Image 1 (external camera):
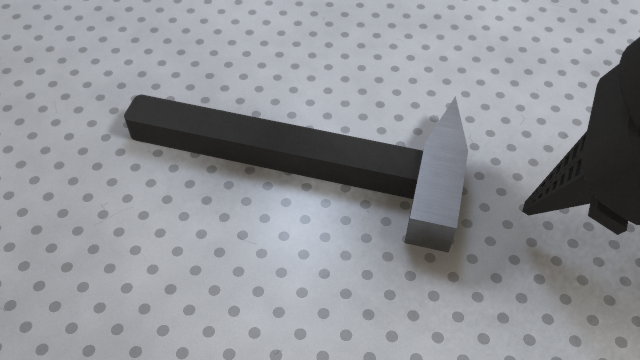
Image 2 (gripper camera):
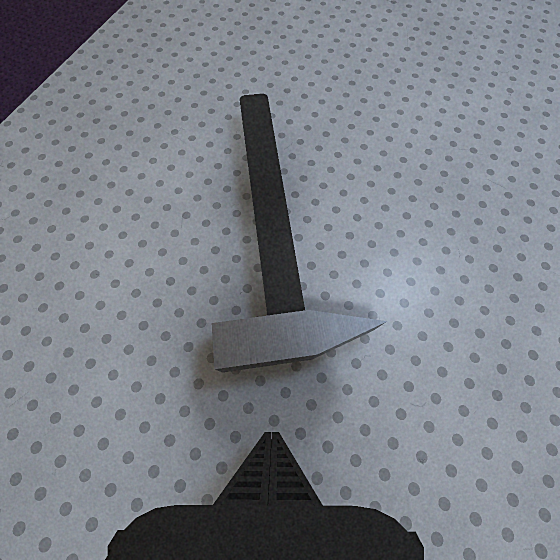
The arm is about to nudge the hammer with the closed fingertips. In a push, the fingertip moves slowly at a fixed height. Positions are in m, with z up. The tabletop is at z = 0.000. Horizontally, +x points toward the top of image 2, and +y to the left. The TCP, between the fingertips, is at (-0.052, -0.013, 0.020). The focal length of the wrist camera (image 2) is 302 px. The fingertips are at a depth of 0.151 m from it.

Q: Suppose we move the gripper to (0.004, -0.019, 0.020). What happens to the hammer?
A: It slides along with almost no turn.

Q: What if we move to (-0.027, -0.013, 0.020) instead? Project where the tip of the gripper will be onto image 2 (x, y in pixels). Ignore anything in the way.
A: (272, 382)

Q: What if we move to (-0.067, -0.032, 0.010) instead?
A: (308, 465)
